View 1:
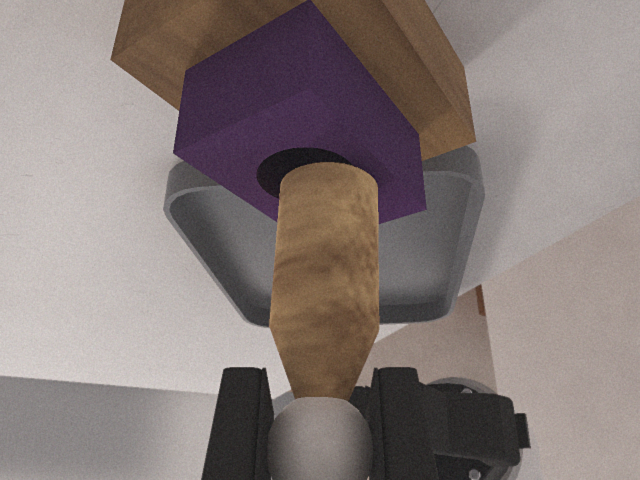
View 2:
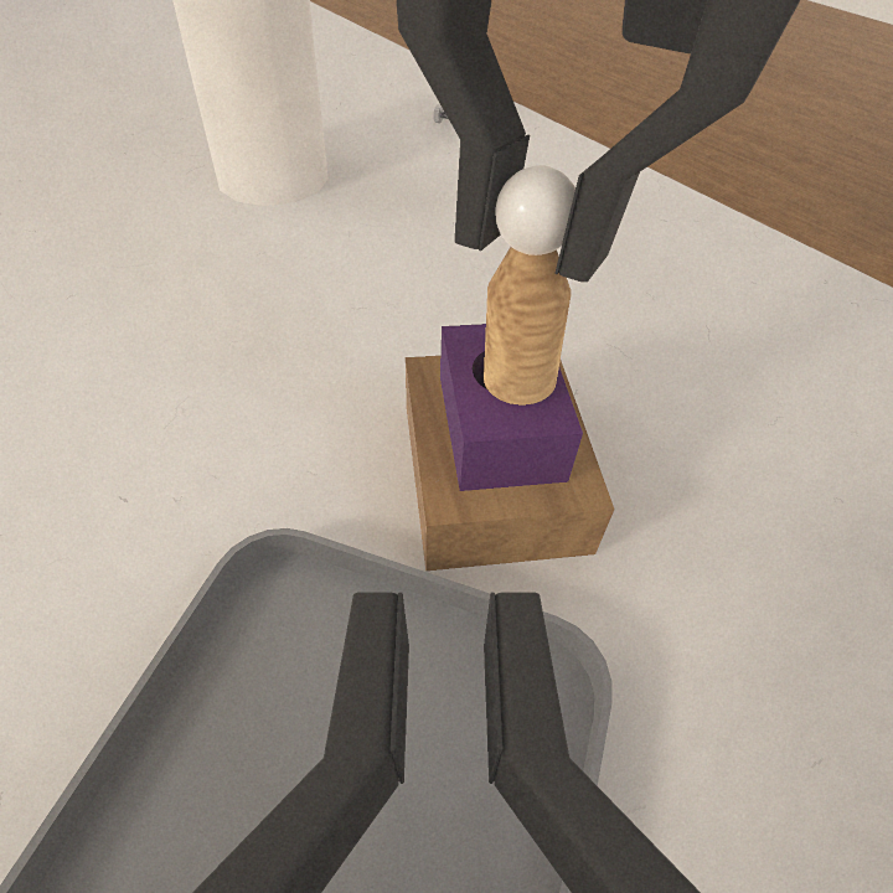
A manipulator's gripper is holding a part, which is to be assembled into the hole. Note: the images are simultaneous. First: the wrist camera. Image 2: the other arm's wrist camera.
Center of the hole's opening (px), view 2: (507, 370)

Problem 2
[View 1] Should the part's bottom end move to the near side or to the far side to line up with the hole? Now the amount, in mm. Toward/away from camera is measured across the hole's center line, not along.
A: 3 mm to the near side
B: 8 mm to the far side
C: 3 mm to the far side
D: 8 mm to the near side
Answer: A

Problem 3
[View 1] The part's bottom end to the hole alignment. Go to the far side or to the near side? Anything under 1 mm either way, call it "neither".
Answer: Near side

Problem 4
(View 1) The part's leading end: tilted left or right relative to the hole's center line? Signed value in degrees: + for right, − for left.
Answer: 2.1

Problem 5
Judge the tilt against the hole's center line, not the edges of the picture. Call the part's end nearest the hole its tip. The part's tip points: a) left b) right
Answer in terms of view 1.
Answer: b
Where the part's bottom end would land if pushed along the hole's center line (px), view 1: (329, 184)
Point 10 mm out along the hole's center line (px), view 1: (306, 213)
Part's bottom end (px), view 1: (329, 187)
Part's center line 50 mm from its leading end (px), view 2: (533, 245)
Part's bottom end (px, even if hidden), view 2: (519, 379)

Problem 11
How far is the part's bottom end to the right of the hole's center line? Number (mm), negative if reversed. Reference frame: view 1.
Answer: 5
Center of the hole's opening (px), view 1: (306, 177)
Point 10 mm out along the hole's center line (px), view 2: (511, 347)

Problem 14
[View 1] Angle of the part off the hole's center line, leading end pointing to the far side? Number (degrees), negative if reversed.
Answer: -2.0
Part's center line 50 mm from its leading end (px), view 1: (321, 398)
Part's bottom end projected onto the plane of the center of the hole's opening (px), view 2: (519, 381)

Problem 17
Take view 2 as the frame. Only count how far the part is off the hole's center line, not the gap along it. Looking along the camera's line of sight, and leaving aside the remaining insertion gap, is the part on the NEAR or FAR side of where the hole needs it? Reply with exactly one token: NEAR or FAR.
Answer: NEAR

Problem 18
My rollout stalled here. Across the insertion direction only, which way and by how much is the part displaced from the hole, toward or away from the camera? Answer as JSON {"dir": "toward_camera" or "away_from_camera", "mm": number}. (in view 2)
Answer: {"dir": "toward_camera", "mm": 4}

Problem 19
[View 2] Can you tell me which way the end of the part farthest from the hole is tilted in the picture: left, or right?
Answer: Left

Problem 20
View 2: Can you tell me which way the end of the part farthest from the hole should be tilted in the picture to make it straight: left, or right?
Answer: Right
